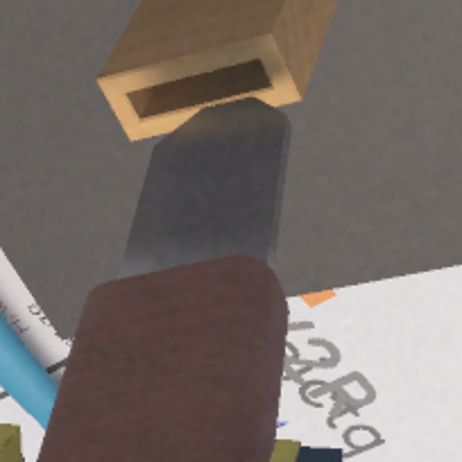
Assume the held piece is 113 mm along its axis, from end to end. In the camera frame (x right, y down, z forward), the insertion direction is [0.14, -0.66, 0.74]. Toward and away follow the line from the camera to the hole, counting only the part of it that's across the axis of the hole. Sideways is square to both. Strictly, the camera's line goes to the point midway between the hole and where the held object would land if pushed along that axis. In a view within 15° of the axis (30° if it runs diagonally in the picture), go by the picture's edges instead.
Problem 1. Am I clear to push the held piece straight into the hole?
Not yet. Tilt the held piece's tail end 6° left and 6° away from the camera, pivoting on its tip. Roll it 4° counterclockwise, as seen from its tail end. Move the held piece 4.5 mm left and 2.5 mm away from the camera. Then push it straight in.
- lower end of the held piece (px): (229, 104)
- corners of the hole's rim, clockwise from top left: (124, 94), (258, 60), (271, 88), (138, 120)
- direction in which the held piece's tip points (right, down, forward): [0.01, -0.63, 0.77]
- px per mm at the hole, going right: 7.6
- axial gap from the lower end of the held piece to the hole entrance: 3.1 mm
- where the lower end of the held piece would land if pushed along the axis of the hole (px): (234, 92)
